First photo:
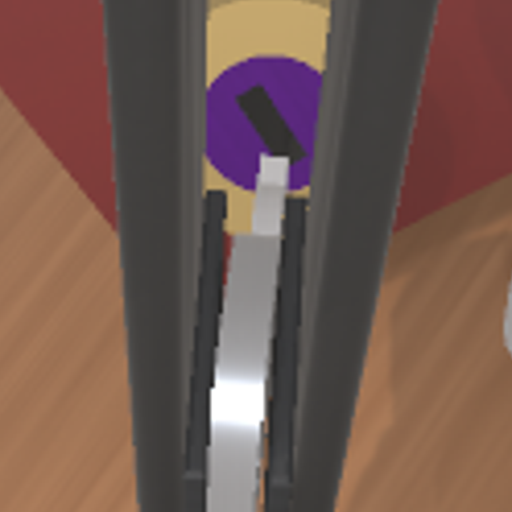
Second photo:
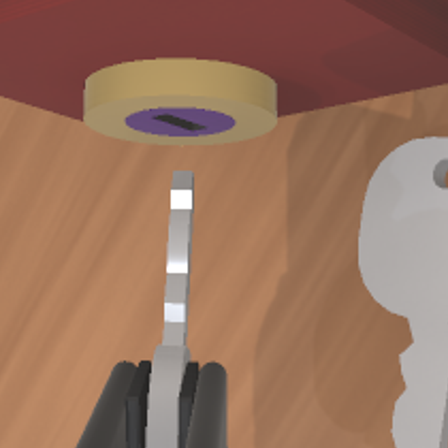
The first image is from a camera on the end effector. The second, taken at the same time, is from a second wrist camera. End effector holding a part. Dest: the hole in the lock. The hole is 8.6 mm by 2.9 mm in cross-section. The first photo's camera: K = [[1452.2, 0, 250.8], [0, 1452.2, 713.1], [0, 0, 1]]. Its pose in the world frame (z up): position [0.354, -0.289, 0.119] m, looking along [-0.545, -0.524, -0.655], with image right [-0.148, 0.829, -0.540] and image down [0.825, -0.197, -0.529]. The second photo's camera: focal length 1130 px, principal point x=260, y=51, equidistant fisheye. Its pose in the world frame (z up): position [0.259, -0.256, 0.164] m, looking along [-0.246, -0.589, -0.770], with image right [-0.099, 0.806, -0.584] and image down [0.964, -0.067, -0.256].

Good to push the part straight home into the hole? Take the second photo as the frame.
Not yet. Swing the part's back end 3 degrees to the right, pivoting on its tip. Roll it 36 degrees anticlockwise, as seen from its back end. Move the part 0.6 mm to the left and 0.7 mm toward the viewer. Then guide it straight in.
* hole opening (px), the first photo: x=271, y=127
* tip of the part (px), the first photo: x=274, y=173
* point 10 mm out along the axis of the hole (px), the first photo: x=268, y=187
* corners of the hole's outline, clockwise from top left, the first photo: x=233, y=98, x=260, y=82, x=308, y=155, x=282, y=169
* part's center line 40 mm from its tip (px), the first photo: x=236, y=459
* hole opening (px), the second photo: x=180, y=122
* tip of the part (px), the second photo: x=183, y=173
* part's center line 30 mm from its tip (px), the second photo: x=171, y=410
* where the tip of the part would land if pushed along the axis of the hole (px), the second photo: x=184, y=123
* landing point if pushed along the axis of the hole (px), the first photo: x=276, y=134
